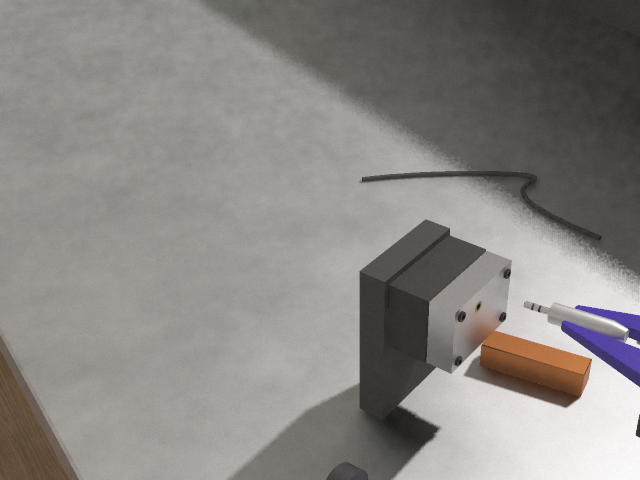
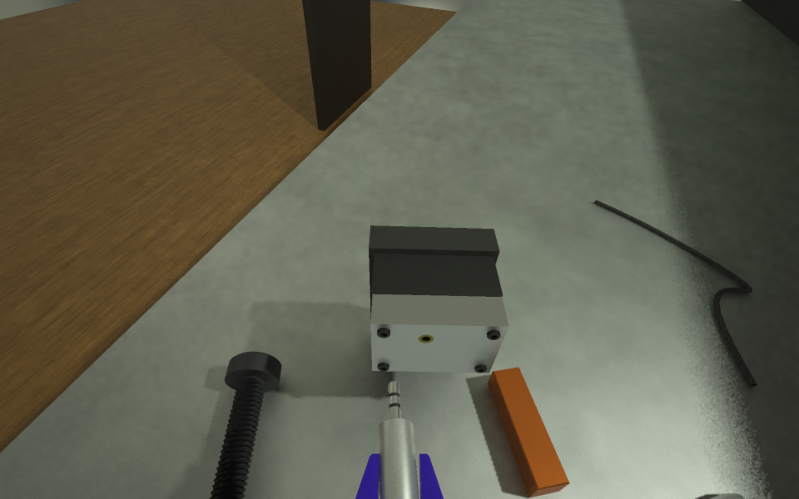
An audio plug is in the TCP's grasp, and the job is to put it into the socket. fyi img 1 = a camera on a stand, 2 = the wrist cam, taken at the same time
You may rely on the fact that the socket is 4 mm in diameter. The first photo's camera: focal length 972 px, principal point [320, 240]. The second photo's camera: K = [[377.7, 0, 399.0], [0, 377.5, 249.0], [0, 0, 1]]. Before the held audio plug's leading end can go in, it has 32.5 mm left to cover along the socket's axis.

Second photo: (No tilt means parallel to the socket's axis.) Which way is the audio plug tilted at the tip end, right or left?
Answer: Left
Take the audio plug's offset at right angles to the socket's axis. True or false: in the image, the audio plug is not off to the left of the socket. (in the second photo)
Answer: False
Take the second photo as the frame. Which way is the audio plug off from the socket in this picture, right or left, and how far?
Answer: Left, 12.6 mm
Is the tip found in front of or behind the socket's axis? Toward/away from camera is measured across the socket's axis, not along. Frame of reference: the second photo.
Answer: in front
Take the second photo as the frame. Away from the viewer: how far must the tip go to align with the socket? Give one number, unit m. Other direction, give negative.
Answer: 0.0264
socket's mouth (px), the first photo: [478, 306]
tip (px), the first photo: [524, 304]
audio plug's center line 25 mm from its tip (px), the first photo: [573, 319]
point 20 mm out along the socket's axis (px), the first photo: [512, 320]
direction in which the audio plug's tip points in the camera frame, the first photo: [-0.82, -0.26, 0.52]
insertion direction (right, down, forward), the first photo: [-0.78, -0.33, 0.53]
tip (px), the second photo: [393, 382]
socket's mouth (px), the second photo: [426, 338]
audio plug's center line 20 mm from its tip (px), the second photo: [396, 447]
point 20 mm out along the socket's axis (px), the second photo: [428, 382]
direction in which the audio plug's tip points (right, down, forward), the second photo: [-0.06, -0.67, 0.74]
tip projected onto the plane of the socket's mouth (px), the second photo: [394, 302]
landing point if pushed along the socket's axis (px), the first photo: [466, 280]
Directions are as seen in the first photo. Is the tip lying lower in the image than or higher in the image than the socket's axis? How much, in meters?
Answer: 0.0102 m higher
